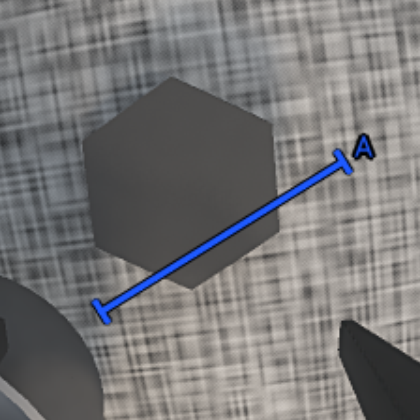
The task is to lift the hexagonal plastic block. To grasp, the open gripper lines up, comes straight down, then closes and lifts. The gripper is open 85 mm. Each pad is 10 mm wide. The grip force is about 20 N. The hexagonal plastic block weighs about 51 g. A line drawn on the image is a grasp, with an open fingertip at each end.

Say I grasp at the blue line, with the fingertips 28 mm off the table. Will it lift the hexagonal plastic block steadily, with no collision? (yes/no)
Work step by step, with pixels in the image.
Open fingertips: [101, 311] and [343, 161]
Way in: clear.
Between the pads: nothing. They close 8 mm short of it.
Answer: no
